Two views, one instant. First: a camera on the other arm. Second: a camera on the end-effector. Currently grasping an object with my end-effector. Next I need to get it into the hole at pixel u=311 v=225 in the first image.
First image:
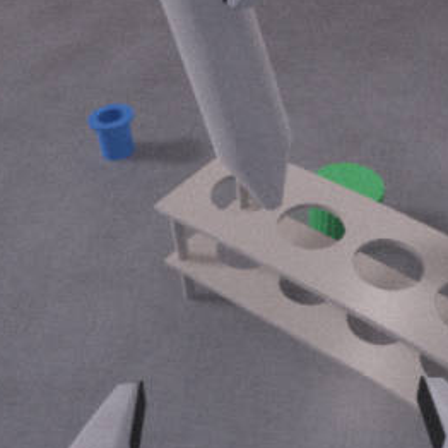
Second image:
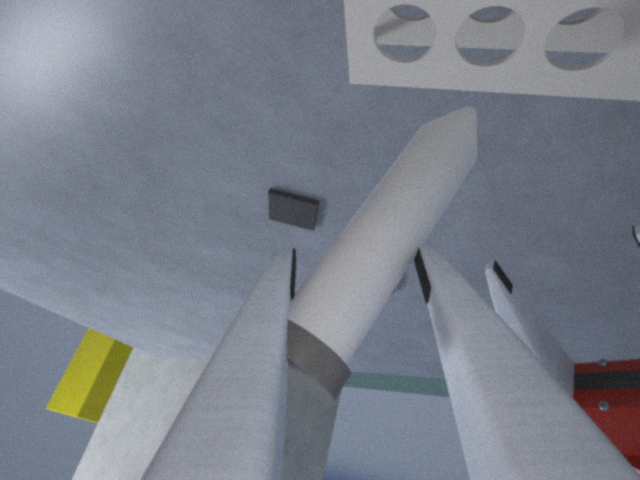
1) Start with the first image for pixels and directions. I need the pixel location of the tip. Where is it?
(273, 205)
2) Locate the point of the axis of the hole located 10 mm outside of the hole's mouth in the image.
(312, 203)
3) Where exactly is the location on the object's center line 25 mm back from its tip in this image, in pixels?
(250, 133)
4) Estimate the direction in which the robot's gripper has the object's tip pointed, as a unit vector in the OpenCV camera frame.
[0.30, 0.74, 0.61]
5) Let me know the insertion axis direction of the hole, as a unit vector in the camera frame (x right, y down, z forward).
[0.07, 0.58, 0.81]
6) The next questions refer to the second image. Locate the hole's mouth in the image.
(489, 38)
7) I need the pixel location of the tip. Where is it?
(469, 112)
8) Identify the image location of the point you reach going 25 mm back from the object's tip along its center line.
(440, 154)
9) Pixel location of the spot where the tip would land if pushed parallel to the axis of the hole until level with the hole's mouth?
(472, 78)
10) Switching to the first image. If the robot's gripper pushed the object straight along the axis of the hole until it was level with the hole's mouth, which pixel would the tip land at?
(274, 250)
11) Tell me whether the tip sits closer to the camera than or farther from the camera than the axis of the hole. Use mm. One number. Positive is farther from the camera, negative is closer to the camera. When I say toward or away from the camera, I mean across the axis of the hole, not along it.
-13
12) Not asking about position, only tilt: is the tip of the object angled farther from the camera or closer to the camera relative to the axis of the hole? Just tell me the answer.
Closer
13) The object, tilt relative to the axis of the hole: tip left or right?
Right
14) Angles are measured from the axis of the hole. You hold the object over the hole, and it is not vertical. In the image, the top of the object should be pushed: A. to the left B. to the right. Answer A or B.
B
